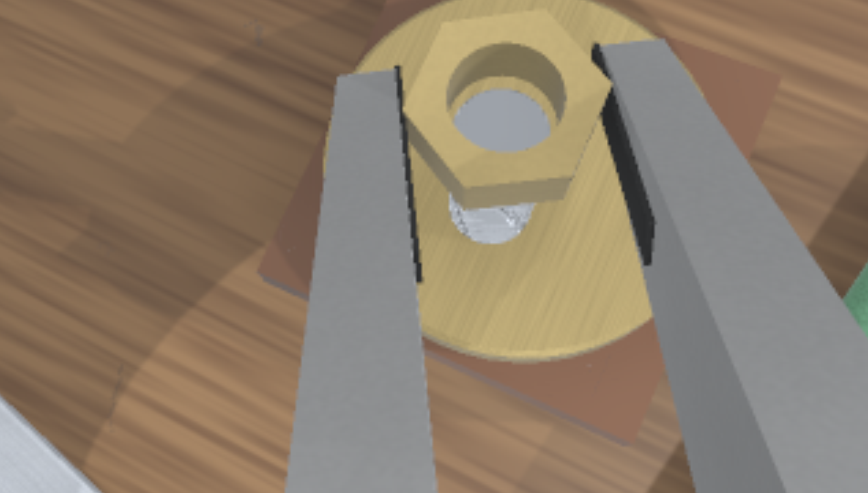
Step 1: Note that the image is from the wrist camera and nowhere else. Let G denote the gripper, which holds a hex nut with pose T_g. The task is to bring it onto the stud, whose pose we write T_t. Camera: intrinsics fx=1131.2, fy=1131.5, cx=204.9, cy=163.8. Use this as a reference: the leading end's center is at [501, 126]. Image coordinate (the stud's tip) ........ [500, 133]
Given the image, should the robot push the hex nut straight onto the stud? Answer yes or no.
Yes. It's lined up and straight, so guide it straight on.
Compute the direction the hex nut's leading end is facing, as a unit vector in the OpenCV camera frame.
[0.20, 0.28, 0.94]
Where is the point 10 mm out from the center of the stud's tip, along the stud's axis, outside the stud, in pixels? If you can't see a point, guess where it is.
[504, 105]
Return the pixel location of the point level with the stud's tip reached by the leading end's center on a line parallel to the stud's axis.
[500, 132]
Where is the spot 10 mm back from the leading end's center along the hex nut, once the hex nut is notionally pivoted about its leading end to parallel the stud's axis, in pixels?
[505, 97]
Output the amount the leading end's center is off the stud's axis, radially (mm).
0.1
